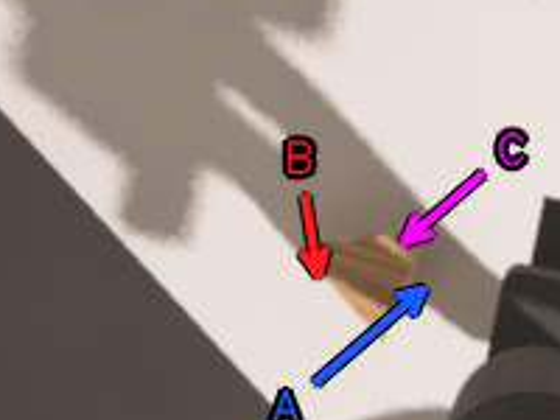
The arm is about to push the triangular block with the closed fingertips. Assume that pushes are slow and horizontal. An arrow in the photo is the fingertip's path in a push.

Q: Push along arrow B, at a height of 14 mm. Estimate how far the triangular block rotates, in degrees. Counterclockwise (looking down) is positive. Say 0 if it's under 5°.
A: 46
